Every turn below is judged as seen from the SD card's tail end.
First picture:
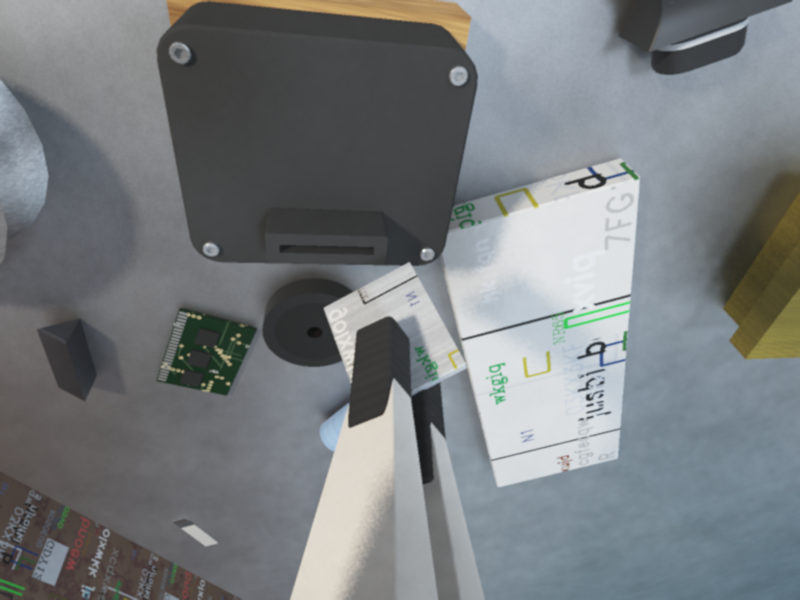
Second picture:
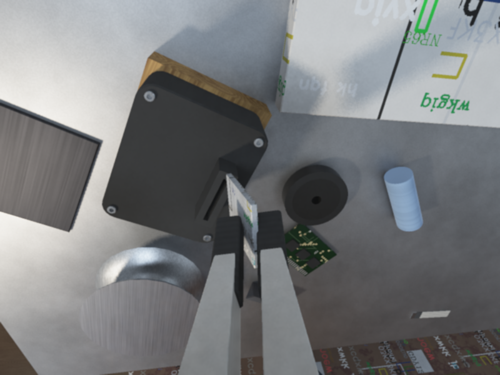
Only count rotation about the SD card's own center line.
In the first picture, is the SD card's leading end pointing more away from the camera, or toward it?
Away
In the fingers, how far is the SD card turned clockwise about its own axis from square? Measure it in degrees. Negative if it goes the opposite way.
7
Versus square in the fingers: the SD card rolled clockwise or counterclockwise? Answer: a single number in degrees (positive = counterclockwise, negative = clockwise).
-7
